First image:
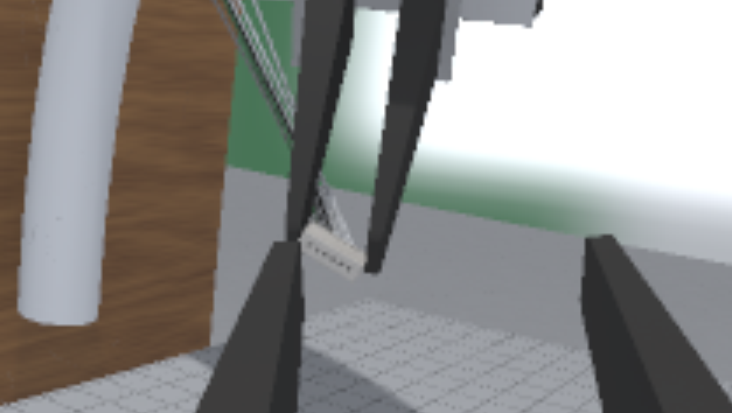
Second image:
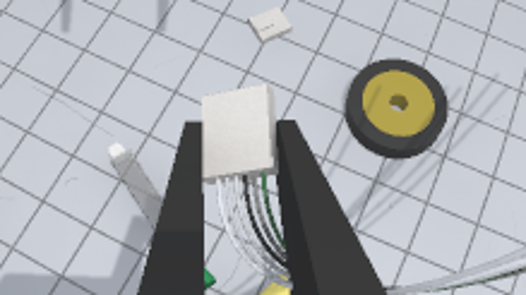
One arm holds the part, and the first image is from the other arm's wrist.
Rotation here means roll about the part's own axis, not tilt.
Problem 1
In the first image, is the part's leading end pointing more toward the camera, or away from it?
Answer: toward
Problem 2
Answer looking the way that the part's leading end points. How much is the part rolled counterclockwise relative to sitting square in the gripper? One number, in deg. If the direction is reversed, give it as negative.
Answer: 25
